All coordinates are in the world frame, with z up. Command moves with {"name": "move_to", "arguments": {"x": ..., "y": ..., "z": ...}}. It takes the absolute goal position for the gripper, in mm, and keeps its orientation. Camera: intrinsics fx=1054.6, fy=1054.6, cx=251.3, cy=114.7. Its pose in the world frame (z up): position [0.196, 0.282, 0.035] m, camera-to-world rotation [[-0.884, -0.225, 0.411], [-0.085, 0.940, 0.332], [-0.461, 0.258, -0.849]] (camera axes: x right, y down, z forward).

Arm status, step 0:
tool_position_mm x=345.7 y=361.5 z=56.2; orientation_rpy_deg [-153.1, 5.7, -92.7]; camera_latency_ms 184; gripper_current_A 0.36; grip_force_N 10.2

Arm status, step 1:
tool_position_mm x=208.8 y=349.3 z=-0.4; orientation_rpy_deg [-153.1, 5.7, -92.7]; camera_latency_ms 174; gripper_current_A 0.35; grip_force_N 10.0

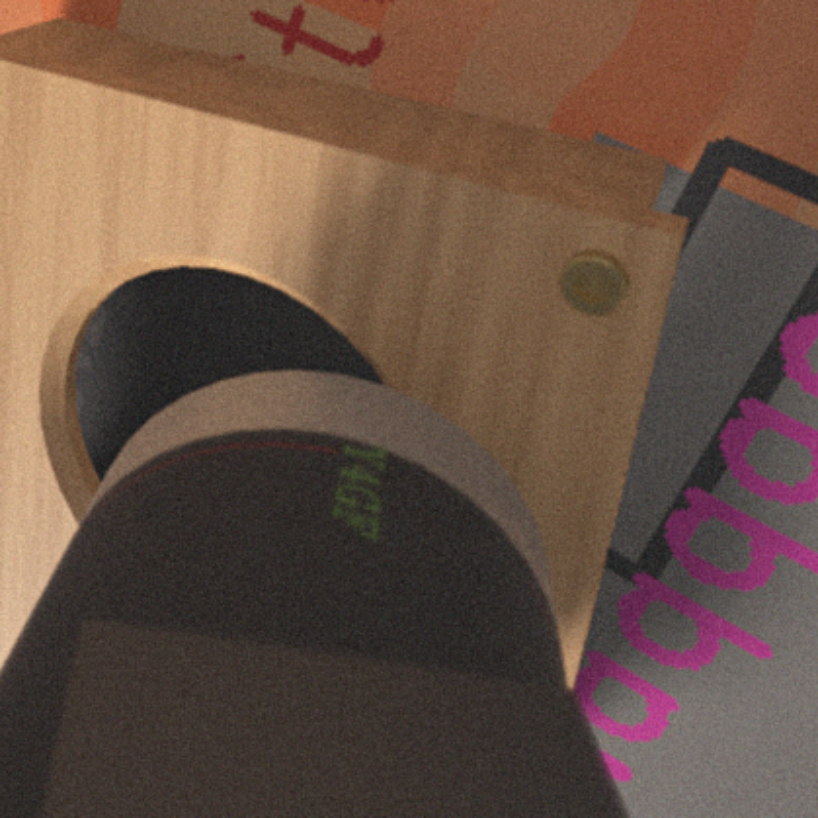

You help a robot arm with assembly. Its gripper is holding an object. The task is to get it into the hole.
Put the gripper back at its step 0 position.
{"name": "move_to", "arguments": {"x": 345.7, "y": 361.5, "z": 56.2}}

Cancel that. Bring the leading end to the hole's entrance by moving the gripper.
{"name": "move_to", "arguments": {"x": 222.7, "y": 349.0, "z": -7.7}}
